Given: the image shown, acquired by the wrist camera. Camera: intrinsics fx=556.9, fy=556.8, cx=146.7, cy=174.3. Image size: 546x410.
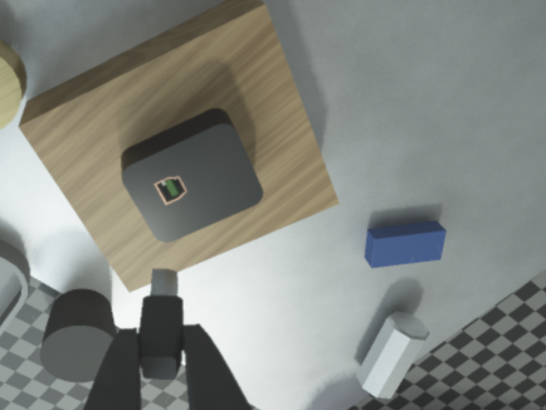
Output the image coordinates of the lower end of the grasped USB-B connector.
(165, 278)
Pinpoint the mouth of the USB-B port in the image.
(171, 189)
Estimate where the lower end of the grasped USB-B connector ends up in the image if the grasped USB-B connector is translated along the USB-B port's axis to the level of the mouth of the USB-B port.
(156, 213)
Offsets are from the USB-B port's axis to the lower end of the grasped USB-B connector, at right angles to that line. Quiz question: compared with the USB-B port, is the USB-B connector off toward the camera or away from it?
Away from it
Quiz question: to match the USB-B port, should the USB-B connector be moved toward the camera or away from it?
Toward it
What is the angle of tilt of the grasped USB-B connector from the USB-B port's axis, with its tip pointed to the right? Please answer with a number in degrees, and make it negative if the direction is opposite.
9
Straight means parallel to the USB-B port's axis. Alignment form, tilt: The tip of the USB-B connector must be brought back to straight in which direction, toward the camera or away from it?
The tip must be brought back 2° away from the camera.
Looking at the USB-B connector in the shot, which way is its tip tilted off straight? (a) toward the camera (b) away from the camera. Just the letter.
a
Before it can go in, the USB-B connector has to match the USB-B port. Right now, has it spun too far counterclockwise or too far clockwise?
clockwise
